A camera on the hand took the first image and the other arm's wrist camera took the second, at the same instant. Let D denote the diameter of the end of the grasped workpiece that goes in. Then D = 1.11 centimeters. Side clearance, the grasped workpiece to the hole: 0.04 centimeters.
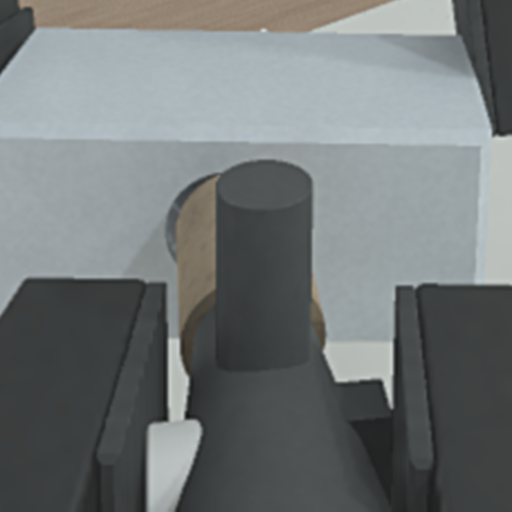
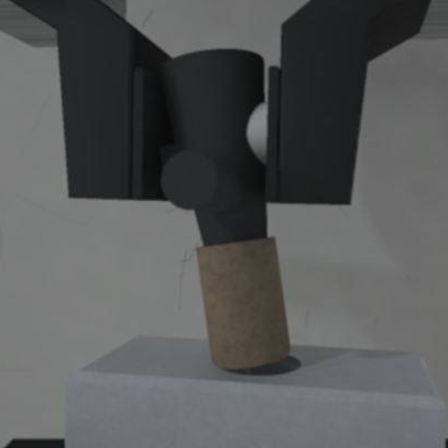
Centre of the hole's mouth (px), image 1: (230, 232)
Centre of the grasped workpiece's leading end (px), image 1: (238, 225)
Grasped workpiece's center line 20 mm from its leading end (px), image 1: (258, 376)
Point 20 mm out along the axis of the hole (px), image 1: (201, 381)
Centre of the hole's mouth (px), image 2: (259, 362)
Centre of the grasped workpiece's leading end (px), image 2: (251, 357)
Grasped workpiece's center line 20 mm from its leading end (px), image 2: (231, 214)
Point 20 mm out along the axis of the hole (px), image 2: (262, 220)
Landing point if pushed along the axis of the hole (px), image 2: (251, 364)
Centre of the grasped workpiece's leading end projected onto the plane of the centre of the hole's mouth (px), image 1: (239, 218)
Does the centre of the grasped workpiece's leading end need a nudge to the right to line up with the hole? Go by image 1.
No
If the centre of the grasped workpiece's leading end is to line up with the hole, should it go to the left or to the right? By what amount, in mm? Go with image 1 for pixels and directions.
Left, 0.6 mm
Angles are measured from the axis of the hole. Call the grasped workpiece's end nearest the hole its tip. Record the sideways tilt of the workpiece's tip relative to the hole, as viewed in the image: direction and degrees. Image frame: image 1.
Left, 9.6°
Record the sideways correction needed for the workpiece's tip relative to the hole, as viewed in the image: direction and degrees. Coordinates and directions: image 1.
Right, 9.6°
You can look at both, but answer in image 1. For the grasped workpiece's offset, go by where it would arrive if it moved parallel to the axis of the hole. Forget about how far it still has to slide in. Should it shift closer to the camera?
No
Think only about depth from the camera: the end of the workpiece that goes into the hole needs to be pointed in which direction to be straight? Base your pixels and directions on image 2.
Away from the camera
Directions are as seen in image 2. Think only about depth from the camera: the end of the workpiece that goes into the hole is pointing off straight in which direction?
Toward the camera
